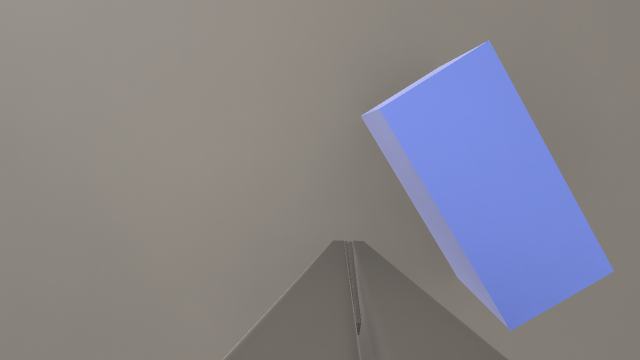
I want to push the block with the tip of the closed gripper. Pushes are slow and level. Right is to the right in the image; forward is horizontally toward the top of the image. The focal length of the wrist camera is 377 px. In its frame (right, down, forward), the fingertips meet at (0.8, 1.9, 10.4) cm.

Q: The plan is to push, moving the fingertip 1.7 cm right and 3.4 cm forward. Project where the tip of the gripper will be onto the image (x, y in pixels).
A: (412, 123)

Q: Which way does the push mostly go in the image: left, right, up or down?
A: up

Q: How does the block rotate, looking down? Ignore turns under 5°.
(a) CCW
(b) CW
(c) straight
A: b

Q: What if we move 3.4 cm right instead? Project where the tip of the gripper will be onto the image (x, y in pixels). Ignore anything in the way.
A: (468, 246)
